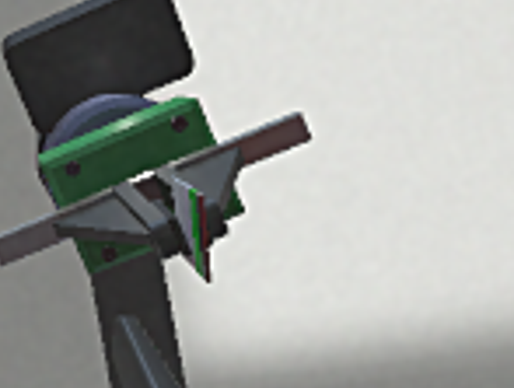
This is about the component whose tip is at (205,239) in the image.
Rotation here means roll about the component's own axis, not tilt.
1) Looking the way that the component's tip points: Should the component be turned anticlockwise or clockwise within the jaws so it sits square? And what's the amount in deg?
17 degrees clockwise

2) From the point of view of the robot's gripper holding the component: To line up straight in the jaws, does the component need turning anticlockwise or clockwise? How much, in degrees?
17 degrees clockwise

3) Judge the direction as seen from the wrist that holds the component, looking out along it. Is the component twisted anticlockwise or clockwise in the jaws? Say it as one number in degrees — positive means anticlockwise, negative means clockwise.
17

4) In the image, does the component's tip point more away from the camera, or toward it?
toward

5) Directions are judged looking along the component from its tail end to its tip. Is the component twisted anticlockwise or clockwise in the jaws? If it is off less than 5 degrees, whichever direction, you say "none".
anticlockwise
